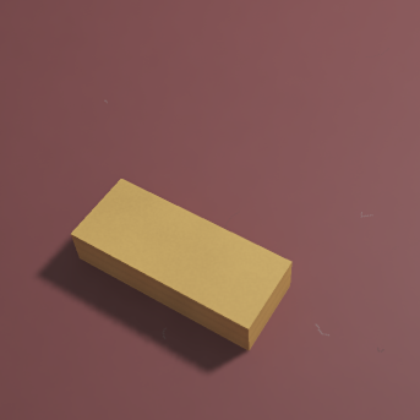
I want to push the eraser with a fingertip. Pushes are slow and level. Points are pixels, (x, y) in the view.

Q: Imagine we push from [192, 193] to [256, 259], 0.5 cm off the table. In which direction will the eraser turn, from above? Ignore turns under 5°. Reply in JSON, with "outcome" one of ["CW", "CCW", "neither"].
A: {"outcome": "CW"}
